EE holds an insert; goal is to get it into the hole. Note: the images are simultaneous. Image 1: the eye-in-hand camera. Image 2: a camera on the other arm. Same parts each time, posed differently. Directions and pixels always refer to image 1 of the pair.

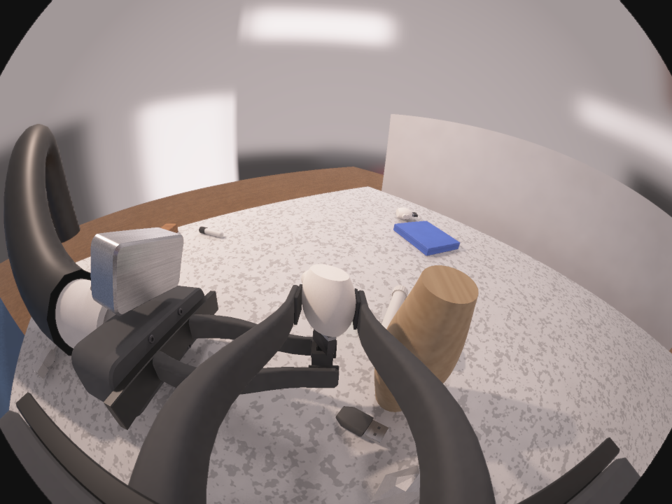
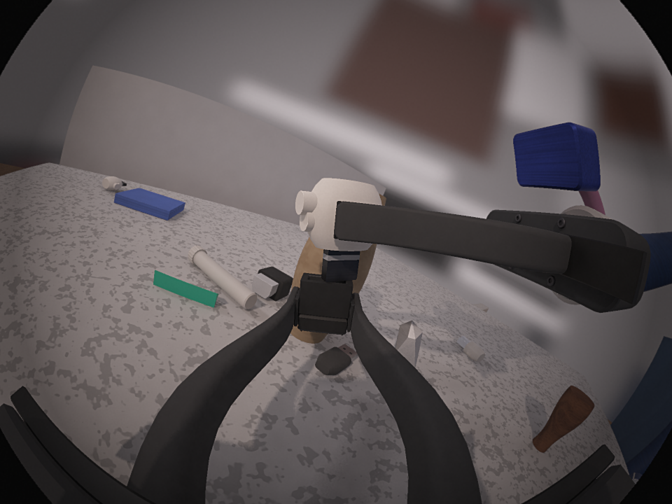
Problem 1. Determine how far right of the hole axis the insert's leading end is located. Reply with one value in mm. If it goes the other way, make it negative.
0.5

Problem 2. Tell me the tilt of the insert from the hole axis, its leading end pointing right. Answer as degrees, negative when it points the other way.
-2

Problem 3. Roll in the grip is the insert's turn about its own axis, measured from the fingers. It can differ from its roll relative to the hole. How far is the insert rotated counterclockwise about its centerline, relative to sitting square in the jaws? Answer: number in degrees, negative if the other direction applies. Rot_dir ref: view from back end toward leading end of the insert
31

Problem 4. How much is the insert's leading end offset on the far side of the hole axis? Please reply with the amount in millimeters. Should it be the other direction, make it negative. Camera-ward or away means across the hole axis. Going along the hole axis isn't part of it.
-4.9

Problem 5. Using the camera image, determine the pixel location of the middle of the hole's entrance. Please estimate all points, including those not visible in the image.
(322, 341)

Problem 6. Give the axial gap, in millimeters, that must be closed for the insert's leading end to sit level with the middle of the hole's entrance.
0.3 mm

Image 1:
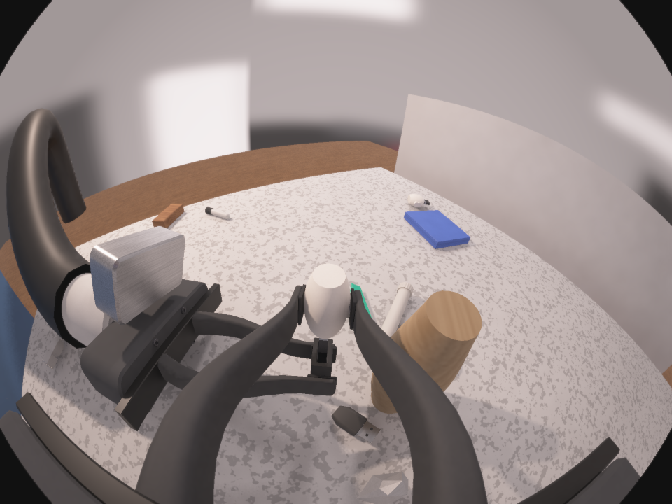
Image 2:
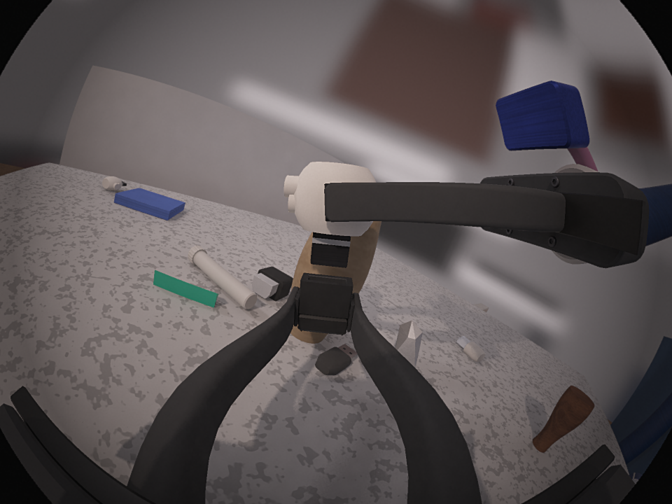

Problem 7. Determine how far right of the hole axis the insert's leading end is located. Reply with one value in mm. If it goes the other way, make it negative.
0.1

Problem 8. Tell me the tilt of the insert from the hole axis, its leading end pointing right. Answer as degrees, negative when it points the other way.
0

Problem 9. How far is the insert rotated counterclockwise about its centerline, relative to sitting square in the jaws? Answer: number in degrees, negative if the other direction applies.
0

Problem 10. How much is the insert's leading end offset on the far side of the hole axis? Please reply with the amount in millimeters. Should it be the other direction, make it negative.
0.0

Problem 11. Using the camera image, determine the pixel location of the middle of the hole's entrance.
(322, 351)

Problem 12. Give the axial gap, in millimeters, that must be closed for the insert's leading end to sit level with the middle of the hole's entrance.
6.2 mm
